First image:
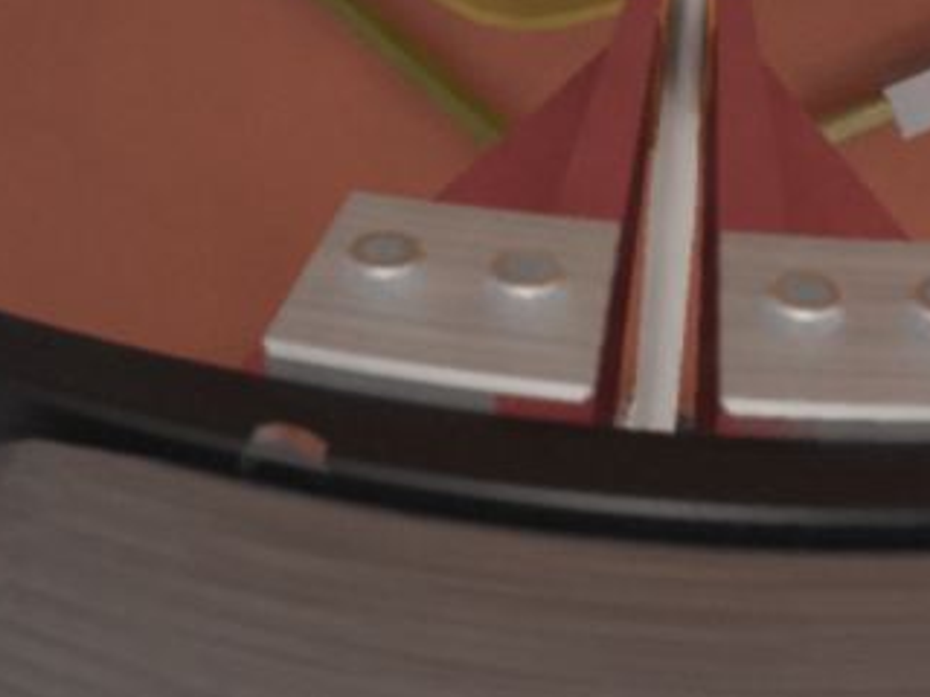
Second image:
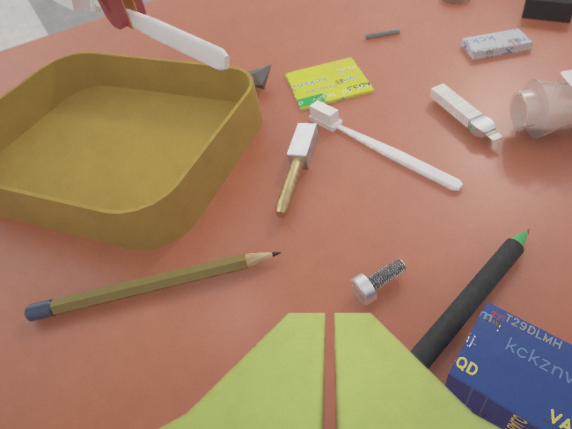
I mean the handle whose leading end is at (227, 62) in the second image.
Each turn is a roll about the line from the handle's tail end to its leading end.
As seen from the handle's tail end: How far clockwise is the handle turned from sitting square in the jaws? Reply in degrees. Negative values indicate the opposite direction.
-19
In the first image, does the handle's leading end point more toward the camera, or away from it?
Away
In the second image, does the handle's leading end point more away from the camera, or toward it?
Toward
